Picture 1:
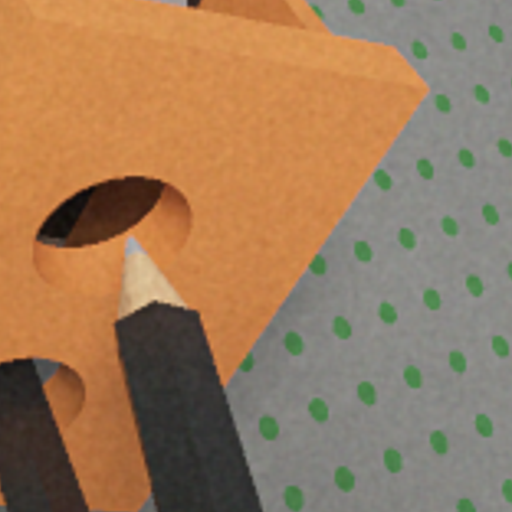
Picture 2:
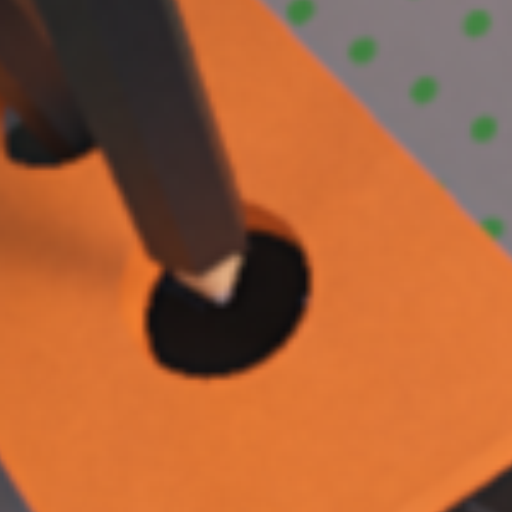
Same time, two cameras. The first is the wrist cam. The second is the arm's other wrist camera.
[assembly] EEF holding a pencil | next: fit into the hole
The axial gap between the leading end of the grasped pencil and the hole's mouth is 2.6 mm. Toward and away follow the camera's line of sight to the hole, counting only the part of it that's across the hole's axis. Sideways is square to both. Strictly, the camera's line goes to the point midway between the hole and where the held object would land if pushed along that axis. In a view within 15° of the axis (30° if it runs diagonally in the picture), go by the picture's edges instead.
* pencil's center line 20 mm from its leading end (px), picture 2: (174, 175)
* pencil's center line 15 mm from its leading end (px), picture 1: (166, 364)
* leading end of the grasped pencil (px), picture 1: (131, 240)
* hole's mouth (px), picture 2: (213, 287)
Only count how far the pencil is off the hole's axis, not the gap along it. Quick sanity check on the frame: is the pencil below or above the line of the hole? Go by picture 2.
Below
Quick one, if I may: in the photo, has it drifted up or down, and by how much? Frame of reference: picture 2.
Down, 2 mm
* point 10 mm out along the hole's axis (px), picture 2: (179, 246)
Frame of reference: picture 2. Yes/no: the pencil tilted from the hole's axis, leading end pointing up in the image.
no
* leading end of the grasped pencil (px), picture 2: (220, 296)
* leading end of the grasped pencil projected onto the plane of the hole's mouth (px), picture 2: (229, 306)
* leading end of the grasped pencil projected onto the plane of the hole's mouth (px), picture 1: (121, 221)
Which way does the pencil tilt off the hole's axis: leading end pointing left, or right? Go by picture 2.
left
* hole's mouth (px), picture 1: (112, 237)
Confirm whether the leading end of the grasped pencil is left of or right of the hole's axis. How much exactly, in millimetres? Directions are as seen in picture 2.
1 mm right
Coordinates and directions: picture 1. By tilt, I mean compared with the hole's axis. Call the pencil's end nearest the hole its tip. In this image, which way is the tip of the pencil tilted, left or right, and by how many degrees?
Right, 7.9 degrees
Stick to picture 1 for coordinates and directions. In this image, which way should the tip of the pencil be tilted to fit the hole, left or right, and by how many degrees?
Left, 7.9 degrees
